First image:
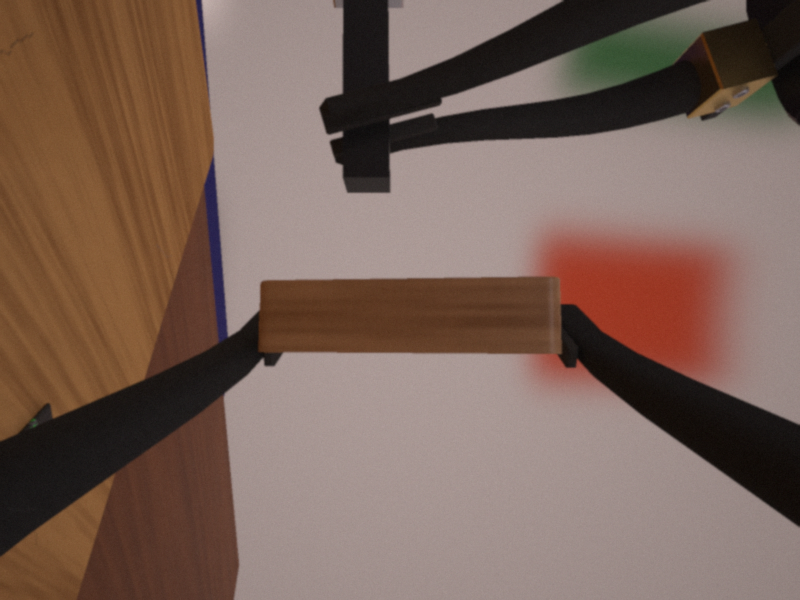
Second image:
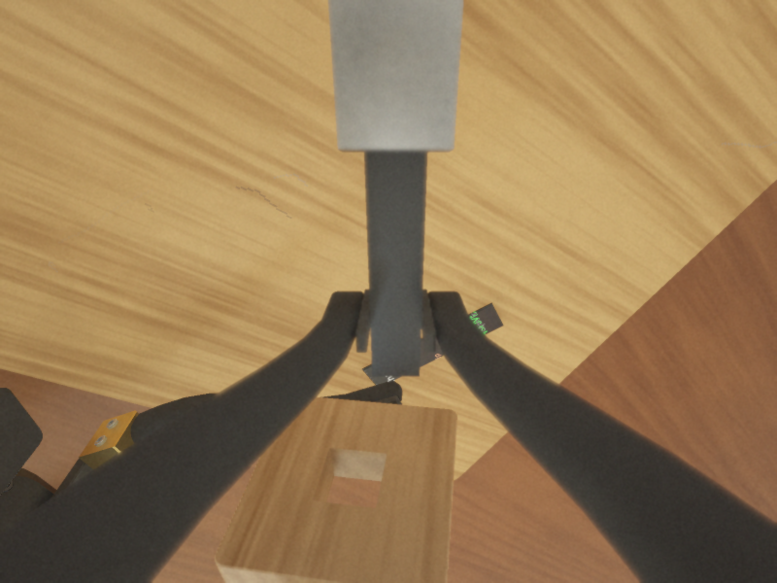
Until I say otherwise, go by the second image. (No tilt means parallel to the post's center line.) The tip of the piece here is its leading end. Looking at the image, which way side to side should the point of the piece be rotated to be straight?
Right
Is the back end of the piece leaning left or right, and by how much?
Right, 2°
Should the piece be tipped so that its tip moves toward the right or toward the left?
Its tip should move toward the right.
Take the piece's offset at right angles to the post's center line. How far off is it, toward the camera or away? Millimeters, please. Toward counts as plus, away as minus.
+11 mm
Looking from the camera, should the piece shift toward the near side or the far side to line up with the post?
Far side
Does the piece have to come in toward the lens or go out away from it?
out
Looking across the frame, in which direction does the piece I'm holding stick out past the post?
To the left.
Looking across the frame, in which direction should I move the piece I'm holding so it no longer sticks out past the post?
To the right.
